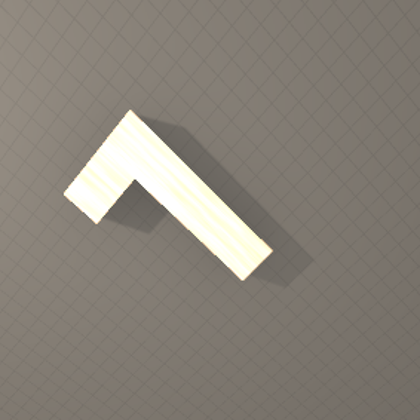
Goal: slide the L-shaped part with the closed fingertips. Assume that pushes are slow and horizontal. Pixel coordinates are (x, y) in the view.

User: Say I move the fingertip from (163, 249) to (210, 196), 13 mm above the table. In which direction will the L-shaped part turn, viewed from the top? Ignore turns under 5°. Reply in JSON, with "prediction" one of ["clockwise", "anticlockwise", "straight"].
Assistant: {"prediction": "anticlockwise"}
